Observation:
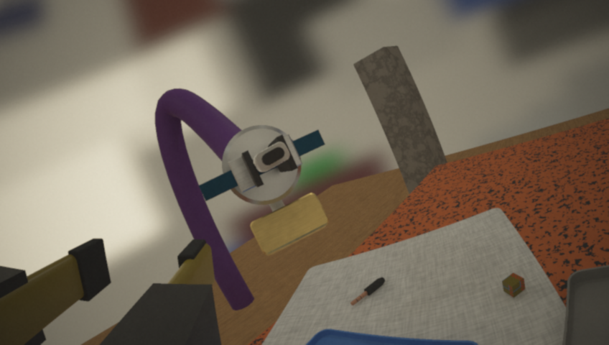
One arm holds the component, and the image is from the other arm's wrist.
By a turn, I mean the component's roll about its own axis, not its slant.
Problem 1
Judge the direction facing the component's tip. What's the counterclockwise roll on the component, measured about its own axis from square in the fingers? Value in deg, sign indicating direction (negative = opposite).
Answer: 4
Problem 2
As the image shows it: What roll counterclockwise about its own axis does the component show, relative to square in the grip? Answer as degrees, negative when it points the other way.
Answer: 4
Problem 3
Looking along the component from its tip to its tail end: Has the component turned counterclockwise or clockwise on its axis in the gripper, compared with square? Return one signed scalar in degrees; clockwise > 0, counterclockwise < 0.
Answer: -4
